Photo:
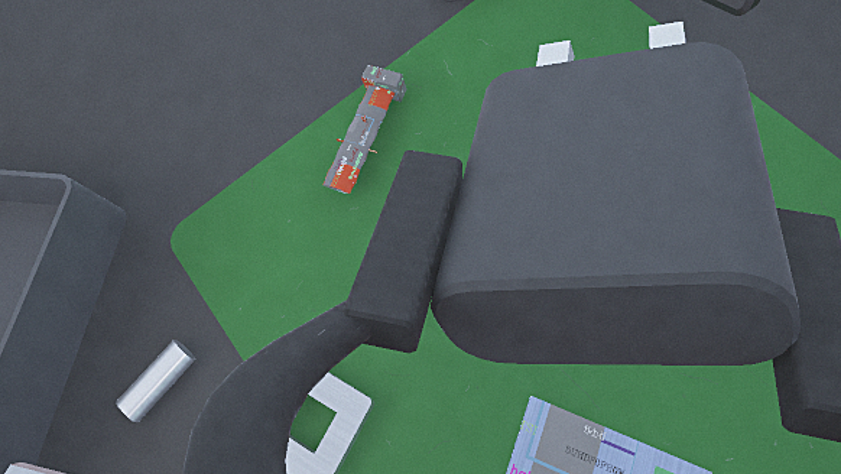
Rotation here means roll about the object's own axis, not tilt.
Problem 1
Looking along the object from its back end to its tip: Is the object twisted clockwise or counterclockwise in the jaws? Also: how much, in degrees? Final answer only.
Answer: 20 degrees counterclockwise

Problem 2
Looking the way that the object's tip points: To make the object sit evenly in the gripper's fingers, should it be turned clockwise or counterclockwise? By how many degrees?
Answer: 20 degrees clockwise
